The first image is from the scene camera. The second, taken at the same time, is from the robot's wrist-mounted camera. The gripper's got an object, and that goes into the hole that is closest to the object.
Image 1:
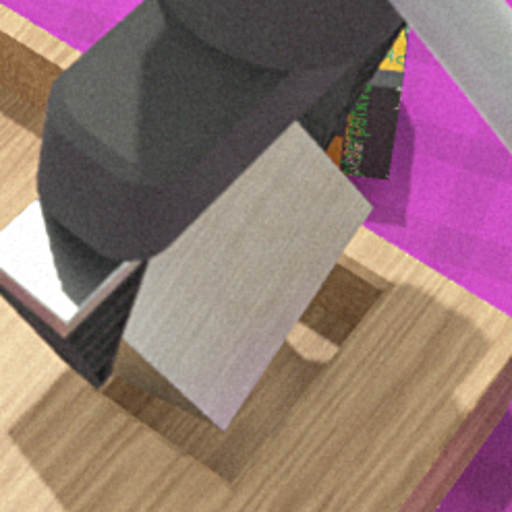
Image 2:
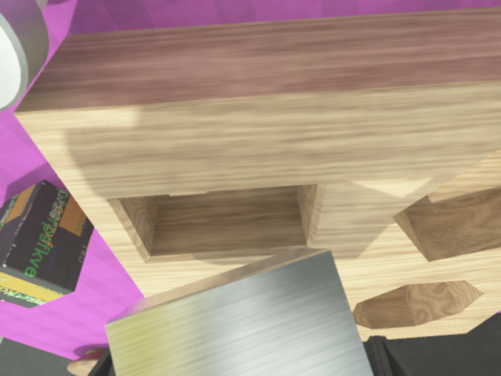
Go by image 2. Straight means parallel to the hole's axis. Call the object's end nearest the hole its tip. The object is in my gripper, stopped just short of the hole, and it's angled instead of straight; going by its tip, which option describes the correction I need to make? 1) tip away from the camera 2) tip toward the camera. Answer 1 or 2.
1
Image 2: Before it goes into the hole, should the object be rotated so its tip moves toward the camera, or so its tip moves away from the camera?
It should be rotated so its tip moves away from the camera.
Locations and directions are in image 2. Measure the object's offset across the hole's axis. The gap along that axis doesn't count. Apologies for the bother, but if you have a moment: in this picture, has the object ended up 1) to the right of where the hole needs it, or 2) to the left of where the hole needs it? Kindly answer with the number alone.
2
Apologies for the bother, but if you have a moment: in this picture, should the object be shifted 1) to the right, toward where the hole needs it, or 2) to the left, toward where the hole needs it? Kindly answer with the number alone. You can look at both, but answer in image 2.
1
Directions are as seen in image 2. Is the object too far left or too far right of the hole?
left
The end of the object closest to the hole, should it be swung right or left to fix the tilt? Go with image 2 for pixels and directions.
It should be swung right.
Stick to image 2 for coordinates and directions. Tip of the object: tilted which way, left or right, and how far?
16° to the left
